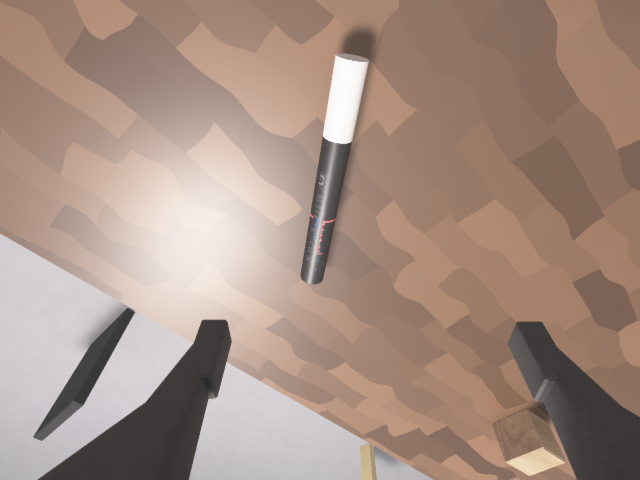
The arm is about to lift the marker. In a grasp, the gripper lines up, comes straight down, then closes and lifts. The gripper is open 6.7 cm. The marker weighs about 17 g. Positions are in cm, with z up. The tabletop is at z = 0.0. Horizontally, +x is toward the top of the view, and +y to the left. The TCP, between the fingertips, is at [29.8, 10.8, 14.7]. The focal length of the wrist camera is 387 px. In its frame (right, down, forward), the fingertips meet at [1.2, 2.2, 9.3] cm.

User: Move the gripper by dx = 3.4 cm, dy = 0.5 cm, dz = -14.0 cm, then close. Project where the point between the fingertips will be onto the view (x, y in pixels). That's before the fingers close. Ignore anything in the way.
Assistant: [340, 59]

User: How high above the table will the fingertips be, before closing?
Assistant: 0.7 cm

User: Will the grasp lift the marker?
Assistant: Yes.
